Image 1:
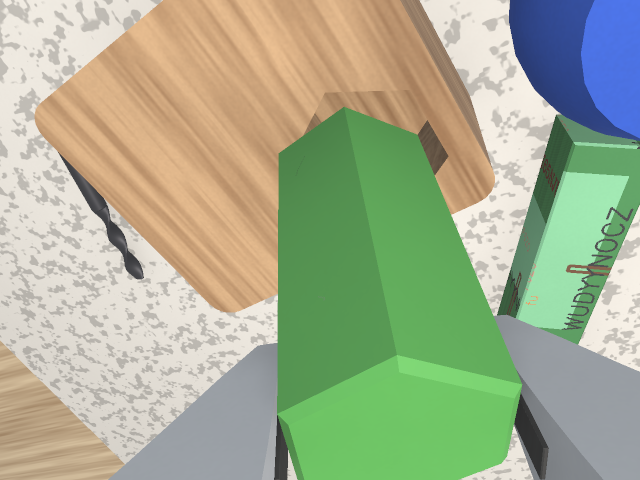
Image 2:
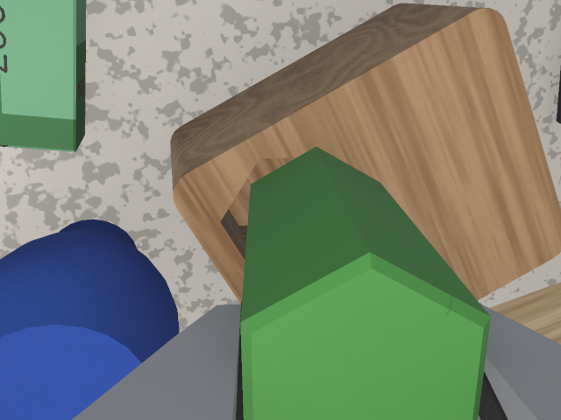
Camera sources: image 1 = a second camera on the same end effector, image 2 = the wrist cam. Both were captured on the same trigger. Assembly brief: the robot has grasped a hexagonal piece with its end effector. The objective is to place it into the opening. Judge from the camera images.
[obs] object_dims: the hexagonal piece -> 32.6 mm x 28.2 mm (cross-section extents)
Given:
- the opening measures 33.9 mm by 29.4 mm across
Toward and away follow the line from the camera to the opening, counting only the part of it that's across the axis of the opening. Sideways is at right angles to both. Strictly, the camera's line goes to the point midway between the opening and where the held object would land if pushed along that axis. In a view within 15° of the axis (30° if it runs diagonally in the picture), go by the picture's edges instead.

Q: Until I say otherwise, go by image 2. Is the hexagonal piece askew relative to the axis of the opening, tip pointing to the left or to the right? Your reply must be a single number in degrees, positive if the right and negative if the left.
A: 6
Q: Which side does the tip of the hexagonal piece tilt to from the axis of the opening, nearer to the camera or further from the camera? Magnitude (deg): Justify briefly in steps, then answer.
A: Tip at (314, 217)
50 mm back along its center line: (349, 333)
If it were straight, that would be at (406, 354)
The difference has a component of 42.7 px nearer to the camera
At about 5.64 px/mm, that's 42.7 / 5.64 = 7.6 mm
Its back end leans asin(7.6 / 50) = 9° that way, so its tip points further from the camera
Final answer: 9° further
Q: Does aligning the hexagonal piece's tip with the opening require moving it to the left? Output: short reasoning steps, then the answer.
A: Tip at (314, 217), opening at (293, 219)
Gap along the axis ≈ 4.0 mm
Pushed straight in, it lands at (310, 210)
Its miss has a component of 18.4 px to the right
Scale that way ≈ 4.34 px/mm
Offset = 18.4 / 4.34 = 4.2 mm
Final answer: Yes
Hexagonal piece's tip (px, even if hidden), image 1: (350, 174)
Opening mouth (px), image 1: (368, 157)
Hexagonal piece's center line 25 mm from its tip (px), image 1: (364, 250)
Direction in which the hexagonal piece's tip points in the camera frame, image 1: [-0.06, -0.63, 0.77]
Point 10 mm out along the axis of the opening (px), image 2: (304, 237)
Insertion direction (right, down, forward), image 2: [-0.20, -0.37, 0.91]
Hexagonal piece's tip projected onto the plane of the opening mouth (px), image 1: (351, 166)
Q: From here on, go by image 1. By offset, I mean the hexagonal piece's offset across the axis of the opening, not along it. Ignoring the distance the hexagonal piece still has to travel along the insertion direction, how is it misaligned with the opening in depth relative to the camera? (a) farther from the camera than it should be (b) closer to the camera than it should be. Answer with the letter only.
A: a
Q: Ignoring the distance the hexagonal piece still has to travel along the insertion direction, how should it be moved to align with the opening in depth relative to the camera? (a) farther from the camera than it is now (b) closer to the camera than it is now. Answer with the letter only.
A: b
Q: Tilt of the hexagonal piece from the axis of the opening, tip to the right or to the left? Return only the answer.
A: Left
